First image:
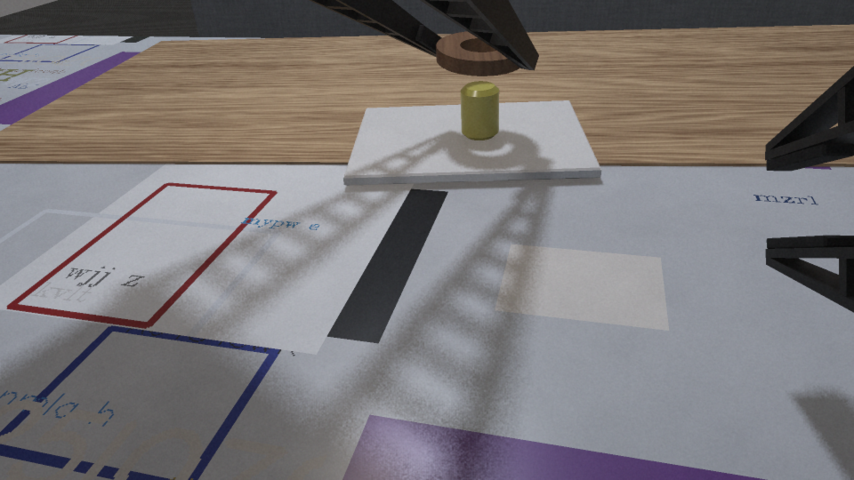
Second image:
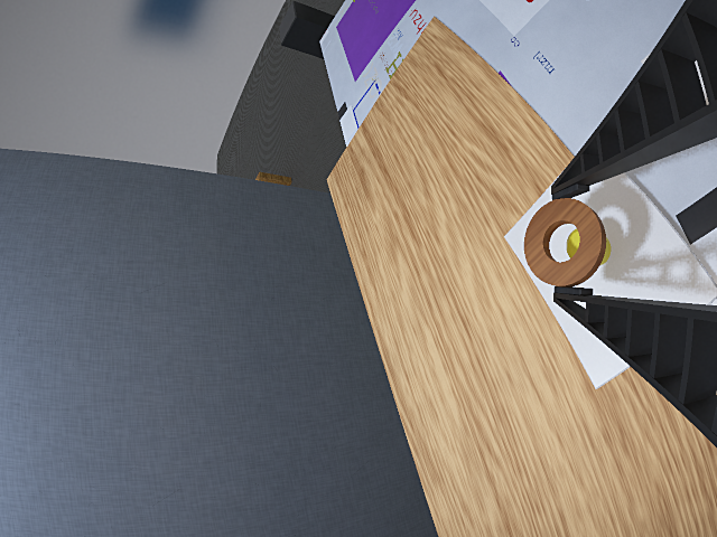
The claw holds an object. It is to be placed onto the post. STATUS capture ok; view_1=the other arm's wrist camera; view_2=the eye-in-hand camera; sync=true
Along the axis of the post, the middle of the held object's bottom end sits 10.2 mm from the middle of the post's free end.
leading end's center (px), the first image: (480, 59)
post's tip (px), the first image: (479, 85)
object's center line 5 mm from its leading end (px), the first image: (481, 47)
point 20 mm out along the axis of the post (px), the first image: (479, 36)
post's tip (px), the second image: (580, 244)
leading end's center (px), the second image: (566, 244)
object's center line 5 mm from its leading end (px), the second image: (562, 241)
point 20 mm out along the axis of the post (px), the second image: (560, 238)
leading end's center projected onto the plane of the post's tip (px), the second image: (576, 246)
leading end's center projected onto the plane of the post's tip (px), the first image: (480, 84)
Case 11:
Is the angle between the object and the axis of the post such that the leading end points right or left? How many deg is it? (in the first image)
left, 2.6°
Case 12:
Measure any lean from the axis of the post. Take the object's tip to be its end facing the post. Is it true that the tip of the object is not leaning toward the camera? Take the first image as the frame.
Yes
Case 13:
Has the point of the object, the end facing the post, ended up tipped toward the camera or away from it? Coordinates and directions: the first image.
Away from it
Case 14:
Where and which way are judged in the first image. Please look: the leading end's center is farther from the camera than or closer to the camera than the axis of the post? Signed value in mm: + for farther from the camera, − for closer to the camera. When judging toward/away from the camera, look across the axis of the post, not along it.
1.9
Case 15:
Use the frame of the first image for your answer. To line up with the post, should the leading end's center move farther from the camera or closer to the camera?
closer
